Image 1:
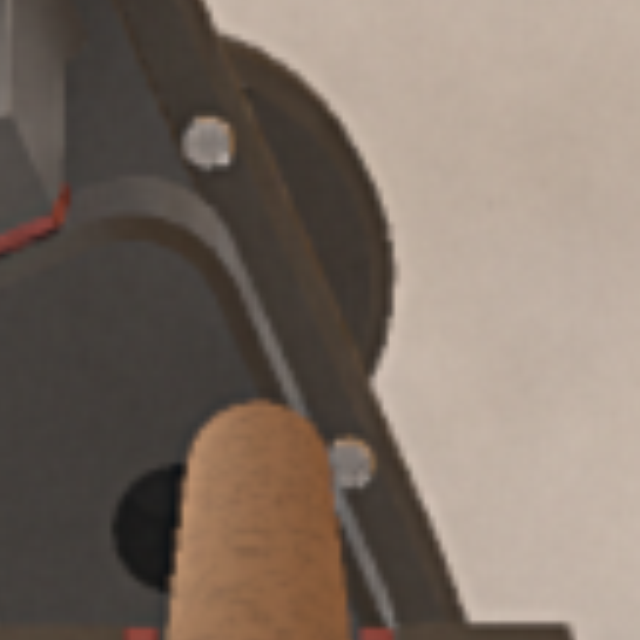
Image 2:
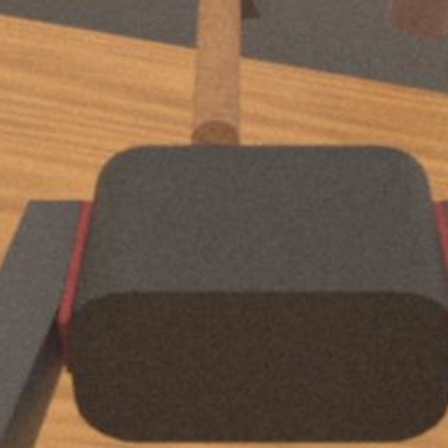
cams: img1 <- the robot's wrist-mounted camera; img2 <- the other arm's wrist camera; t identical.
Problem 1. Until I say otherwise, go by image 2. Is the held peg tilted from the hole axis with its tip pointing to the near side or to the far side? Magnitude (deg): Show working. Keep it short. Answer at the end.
Tip at [215, 140]
30 mm back along its center line: [218, 49]
If it were straight, that would be at [220, 51]
The difference has a component of 2.1 px to the near side
At about 4.39 px/mm, that's 2.1 / 4.39 = 0.5 mm
Its back end leans asin(0.5 / 30) = 1° that way, so its tip points to the far side
=> far side, 1 degree
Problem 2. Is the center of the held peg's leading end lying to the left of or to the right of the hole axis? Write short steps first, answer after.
Tip at [215, 140], hole at [254, 227]
Gap along the axis ≈ 33.0 mm
Pushed straight in, it lands at [207, 270]
Its miss has a component of 45.6 px left
Scale that way ≈ 6.84 px/mm
Offset = 45.6 / 6.84 = 6.7 mm
=> left
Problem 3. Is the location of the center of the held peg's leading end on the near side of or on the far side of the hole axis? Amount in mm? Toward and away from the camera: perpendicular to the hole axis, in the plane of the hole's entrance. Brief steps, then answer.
Tip at [215, 140], hole at [254, 227]
Gap along the axis ≈ 33.0 mm
Pushed straight in, it lands at [207, 270]
Its miss has a component of 44.8 px to the far side
Scale that way ≈ 5.18 px/mm
Offset = 44.8 / 5.18 = 8.6 mm
=> far side, 8.6 mm
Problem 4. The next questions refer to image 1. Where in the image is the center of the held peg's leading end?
[259, 473]
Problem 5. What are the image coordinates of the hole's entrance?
[178, 530]
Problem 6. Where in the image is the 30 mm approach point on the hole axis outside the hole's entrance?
[178, 623]
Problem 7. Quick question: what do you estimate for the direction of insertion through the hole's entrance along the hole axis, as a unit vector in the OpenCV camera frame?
[-0.04, -0.13, 0.99]
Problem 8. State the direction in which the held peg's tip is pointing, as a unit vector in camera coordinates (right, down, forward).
[-0.01, -0.12, 0.99]
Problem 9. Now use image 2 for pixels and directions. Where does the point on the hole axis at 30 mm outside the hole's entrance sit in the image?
[255, 110]
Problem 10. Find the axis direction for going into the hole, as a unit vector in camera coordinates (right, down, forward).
[0.00, 0.57, -0.82]
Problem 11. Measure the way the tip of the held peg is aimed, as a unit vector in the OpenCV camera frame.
[0.02, 0.58, -0.81]
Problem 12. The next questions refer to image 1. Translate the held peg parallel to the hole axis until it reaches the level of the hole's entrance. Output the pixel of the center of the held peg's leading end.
[248, 389]
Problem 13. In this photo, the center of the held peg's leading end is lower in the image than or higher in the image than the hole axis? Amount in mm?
higher, 9.8 mm
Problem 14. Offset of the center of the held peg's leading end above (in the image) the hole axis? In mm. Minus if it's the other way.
9.8
